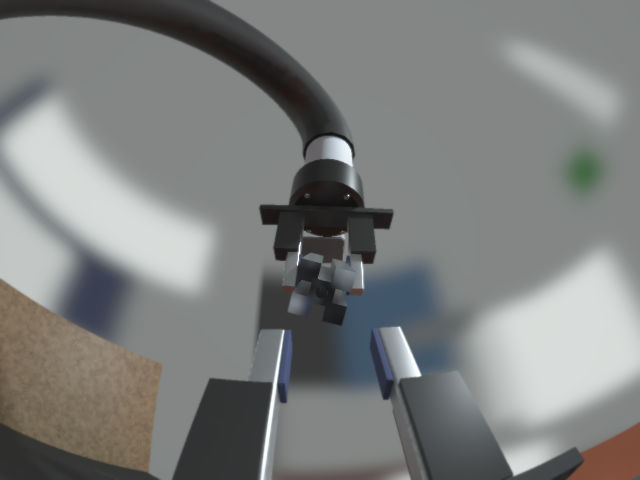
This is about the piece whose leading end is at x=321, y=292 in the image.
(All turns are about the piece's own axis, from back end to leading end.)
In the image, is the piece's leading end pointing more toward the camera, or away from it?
toward

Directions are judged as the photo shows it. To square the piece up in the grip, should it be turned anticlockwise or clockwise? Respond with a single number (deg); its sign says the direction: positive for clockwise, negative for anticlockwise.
-13
